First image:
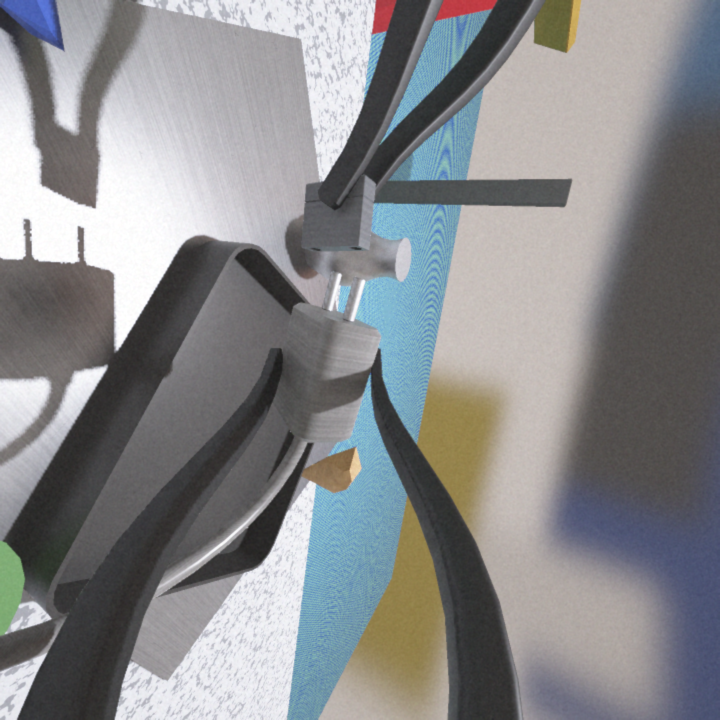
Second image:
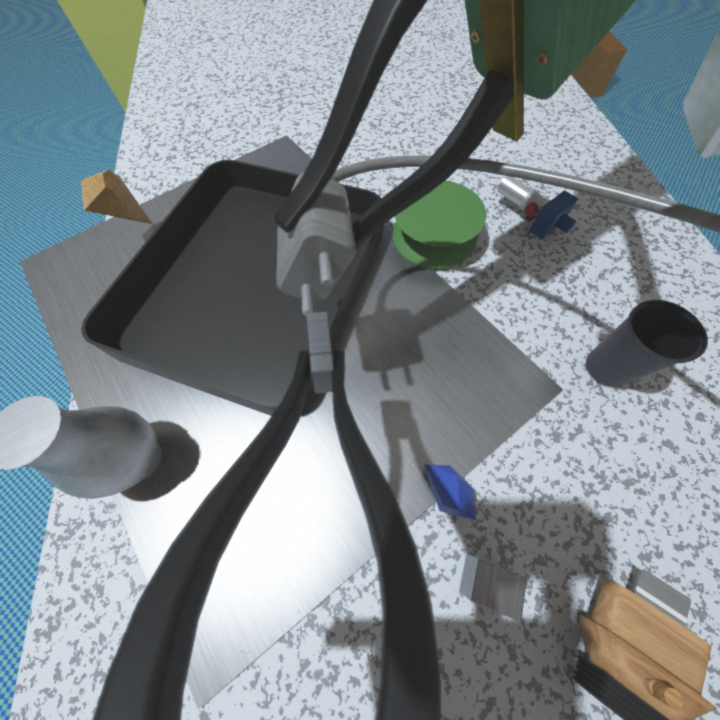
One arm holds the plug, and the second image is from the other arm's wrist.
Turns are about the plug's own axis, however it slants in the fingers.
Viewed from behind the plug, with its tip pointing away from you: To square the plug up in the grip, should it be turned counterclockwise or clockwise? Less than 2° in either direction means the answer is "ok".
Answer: Counterclockwise

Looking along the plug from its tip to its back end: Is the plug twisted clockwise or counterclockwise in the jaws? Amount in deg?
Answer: Counterclockwise, 31°

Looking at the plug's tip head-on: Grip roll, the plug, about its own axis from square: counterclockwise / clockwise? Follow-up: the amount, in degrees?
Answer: Counterclockwise, 31°

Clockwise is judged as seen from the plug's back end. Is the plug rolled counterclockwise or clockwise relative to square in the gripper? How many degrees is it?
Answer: Clockwise, 31°
